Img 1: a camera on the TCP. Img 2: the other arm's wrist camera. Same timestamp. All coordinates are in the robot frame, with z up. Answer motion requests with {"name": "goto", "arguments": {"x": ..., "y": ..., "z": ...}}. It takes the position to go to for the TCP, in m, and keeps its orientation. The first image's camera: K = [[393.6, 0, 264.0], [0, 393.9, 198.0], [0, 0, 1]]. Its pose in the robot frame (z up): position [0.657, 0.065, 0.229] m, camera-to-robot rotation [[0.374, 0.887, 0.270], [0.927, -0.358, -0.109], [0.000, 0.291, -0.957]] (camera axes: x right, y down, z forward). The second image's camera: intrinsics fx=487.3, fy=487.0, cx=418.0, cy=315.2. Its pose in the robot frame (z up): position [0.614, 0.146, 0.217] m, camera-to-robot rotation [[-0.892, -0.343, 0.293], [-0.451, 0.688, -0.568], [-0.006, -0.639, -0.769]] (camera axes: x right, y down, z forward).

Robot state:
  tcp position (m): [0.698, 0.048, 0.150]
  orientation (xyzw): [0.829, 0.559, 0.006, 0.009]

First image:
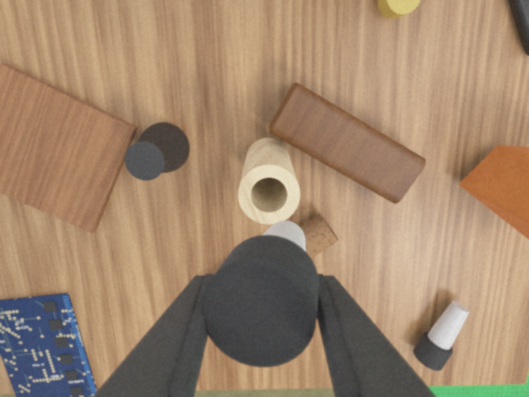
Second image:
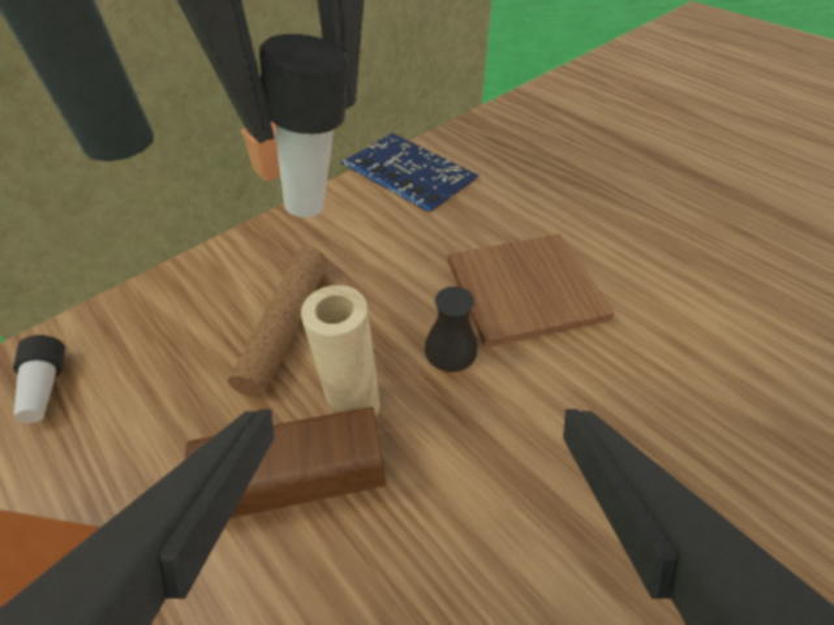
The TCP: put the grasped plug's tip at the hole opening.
{"name": "goto", "arguments": {"x": 0.699, "y": 0.043, "z": 0.096}}
